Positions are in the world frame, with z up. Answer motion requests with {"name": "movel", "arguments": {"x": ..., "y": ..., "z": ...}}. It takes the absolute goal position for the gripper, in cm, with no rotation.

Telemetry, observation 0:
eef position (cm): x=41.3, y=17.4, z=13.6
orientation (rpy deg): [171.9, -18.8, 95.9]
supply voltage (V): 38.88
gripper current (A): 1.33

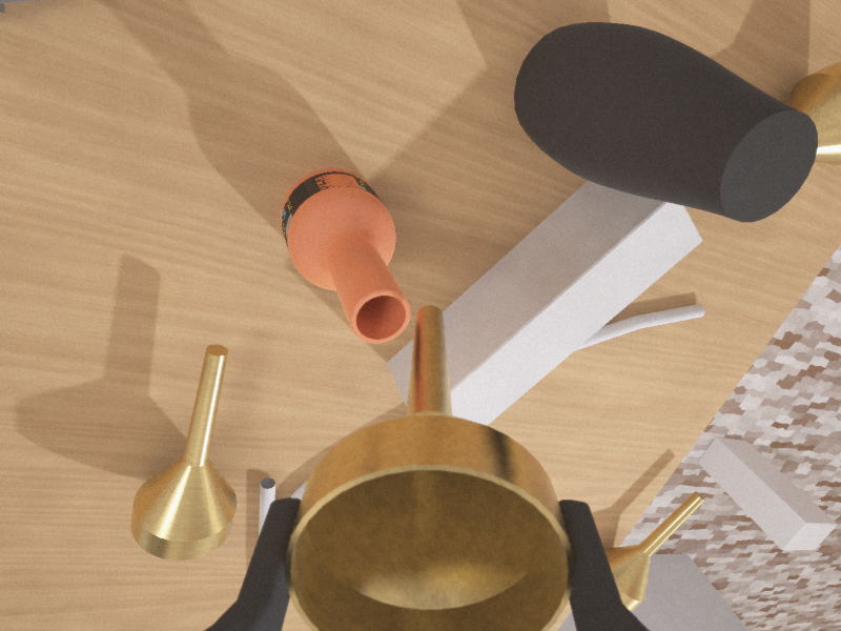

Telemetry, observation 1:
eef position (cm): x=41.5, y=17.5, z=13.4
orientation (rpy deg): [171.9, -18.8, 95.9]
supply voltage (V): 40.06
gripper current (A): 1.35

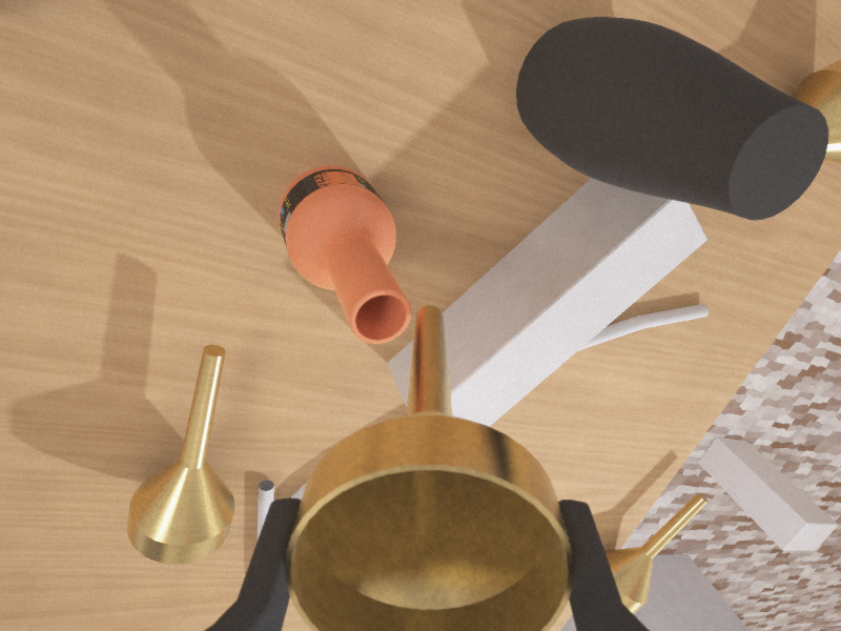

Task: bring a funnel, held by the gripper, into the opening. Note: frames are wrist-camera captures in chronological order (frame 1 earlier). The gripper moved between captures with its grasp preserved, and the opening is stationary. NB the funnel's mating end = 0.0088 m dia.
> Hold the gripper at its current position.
{"name": "movel", "arguments": {"x": 41.5, "y": 17.5, "z": 13.4}}

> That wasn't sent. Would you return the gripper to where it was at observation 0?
{"name": "movel", "arguments": {"x": 41.3, "y": 17.4, "z": 13.6}}
